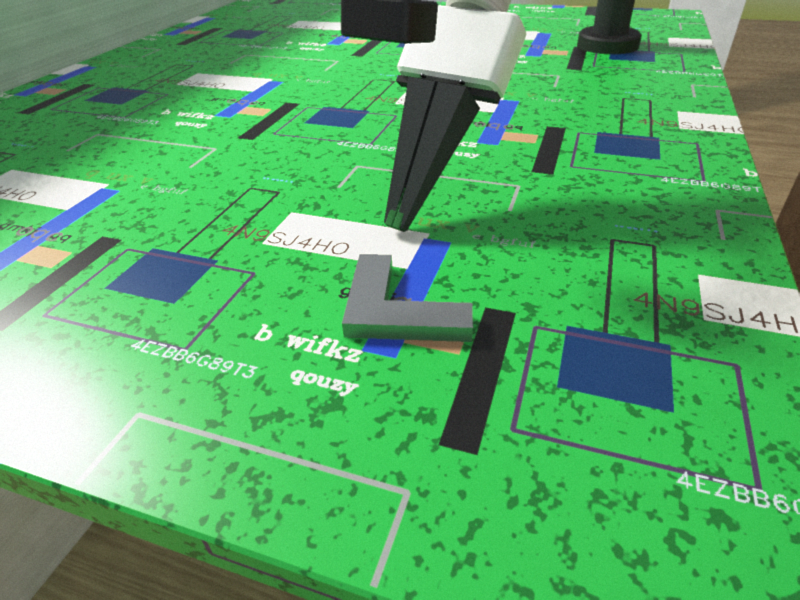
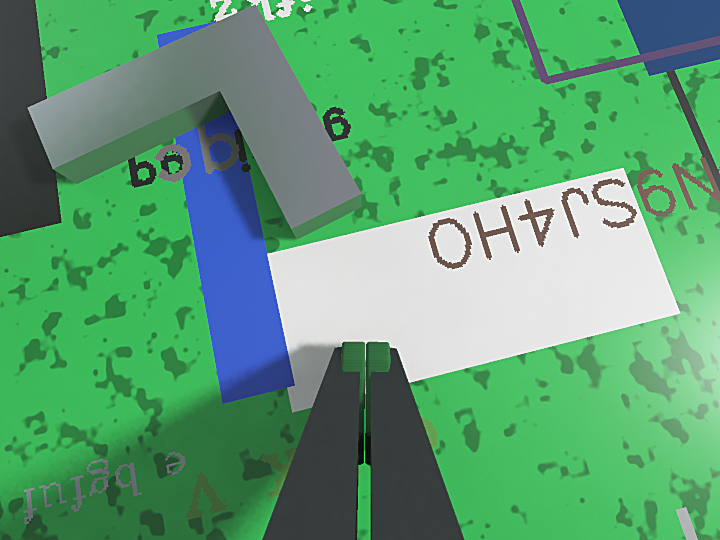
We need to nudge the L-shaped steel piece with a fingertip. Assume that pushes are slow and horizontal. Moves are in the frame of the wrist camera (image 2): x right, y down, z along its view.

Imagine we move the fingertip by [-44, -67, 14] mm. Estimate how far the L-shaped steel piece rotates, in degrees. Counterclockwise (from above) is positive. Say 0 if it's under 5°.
0

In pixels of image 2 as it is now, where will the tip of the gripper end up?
[229, 141]

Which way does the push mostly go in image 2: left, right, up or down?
up

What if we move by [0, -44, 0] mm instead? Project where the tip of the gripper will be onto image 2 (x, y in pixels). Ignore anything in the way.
[365, 207]

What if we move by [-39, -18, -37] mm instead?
[181, 304]
